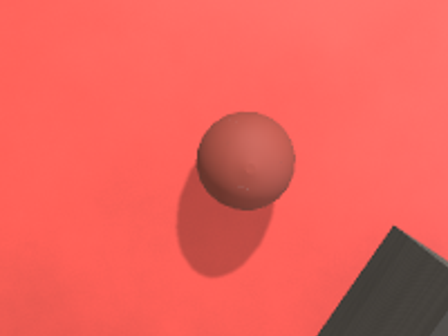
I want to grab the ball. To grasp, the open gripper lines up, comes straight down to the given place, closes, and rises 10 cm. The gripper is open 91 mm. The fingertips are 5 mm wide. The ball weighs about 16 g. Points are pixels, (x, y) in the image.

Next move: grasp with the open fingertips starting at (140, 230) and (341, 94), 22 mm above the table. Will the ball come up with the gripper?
Yes
